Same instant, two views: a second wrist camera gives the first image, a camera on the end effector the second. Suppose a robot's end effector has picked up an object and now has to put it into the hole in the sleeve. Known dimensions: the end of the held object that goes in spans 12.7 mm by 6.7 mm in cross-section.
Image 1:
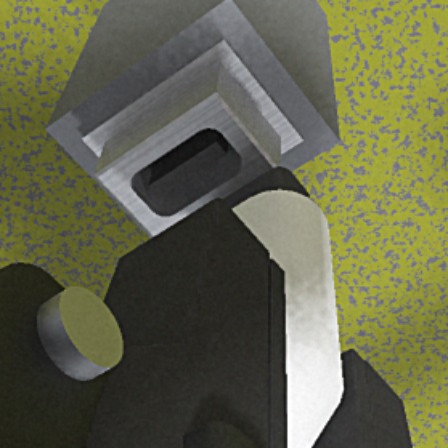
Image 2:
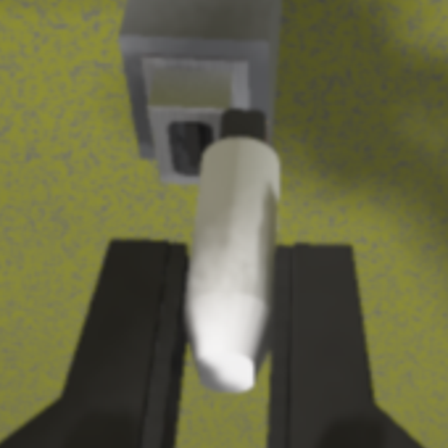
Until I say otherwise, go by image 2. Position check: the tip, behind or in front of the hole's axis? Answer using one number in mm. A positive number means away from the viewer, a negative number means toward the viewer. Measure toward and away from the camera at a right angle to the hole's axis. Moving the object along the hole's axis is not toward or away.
-4.9

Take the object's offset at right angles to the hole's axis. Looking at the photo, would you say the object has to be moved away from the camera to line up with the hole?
Yes

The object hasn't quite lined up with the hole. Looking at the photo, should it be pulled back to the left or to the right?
It should be pulled back to the left.

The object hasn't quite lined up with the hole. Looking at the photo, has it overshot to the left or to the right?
It has overshot to the right.

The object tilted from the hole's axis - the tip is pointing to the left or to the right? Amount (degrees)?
Left, 1°

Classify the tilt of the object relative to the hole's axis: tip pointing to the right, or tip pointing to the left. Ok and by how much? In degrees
Left, 1°
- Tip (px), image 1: (255, 207)
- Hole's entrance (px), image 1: (186, 173)
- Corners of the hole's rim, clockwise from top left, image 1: (123, 180), (212, 122), (249, 166), (162, 222)
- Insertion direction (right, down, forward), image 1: [0.00, -0.56, 0.83]
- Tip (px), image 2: (244, 136)
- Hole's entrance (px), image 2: (192, 149)
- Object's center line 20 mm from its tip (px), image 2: (235, 246)
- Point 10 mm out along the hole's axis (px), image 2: (184, 201)
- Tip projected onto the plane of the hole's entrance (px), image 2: (244, 135)
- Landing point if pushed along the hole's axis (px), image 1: (255, 206)
